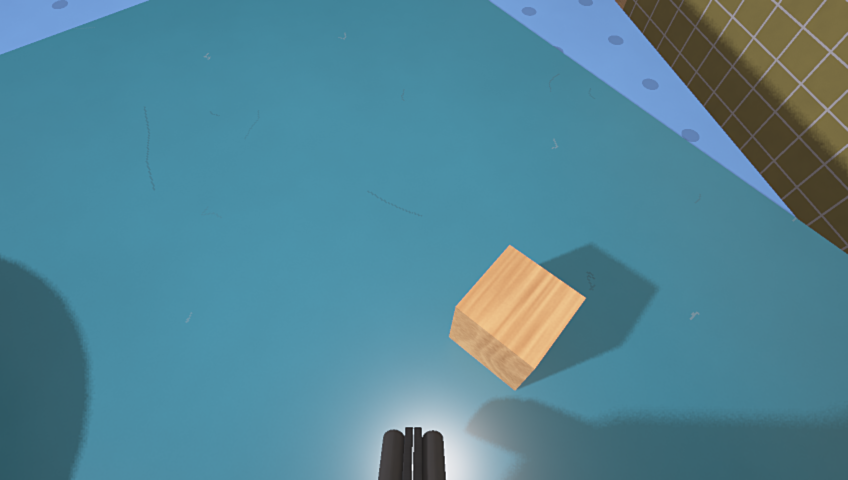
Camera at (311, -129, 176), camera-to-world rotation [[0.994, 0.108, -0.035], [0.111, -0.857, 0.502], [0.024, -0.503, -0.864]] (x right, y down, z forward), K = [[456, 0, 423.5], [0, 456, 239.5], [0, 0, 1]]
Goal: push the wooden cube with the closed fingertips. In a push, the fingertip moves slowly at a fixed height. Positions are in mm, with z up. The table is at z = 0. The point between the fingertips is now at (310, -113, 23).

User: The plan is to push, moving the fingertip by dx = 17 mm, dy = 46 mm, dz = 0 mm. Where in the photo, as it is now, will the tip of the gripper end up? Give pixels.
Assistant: (476, 309)

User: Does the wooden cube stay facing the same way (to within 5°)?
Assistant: No

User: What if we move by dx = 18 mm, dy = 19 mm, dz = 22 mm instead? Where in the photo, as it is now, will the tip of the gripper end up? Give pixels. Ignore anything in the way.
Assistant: (483, 370)

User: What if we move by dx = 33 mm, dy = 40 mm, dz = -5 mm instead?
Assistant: (518, 334)

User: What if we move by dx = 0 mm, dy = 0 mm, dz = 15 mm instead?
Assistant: (413, 435)

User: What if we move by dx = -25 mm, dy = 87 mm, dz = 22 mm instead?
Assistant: (373, 168)

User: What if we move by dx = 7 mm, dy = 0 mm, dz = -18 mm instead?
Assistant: (433, 450)
